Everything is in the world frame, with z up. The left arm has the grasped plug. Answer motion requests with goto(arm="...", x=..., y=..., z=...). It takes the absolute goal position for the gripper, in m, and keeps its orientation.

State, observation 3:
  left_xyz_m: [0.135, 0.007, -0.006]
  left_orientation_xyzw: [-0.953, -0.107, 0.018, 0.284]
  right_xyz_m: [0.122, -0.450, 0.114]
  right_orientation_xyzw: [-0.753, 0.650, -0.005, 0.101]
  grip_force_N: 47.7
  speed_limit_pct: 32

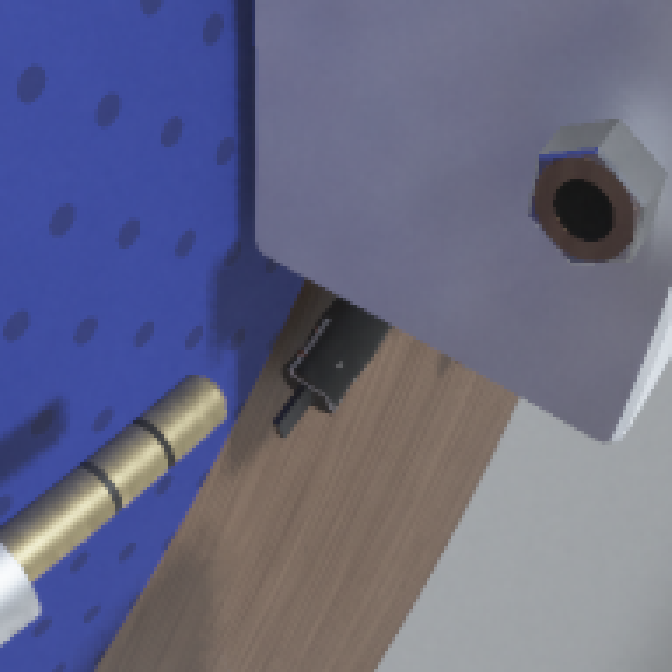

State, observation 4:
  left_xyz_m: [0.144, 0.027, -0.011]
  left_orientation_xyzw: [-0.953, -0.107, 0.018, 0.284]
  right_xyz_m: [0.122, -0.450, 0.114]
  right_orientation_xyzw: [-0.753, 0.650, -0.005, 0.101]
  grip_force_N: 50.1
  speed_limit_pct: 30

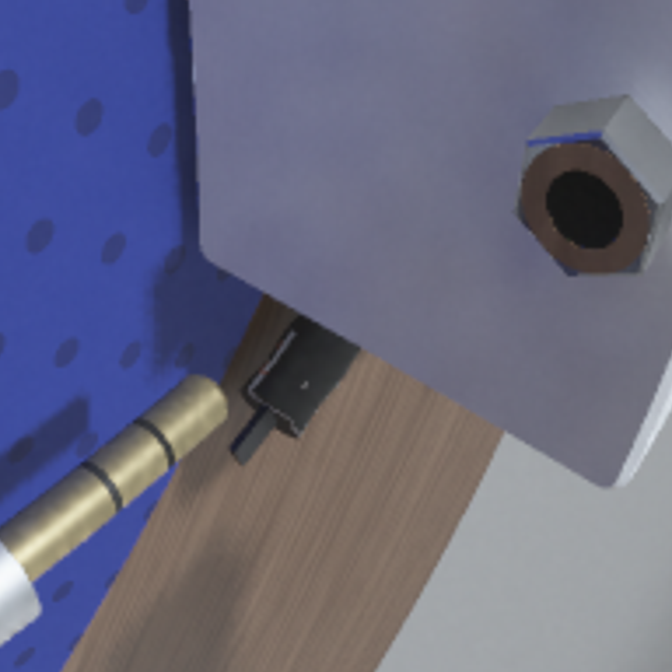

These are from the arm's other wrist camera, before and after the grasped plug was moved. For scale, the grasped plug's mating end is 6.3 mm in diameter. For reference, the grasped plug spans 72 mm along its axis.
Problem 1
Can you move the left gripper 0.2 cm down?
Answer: goto(arm="left", x=0.144, y=0.027, z=-0.013)
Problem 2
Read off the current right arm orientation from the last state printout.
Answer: [-0.753, 0.650, -0.005, 0.101]
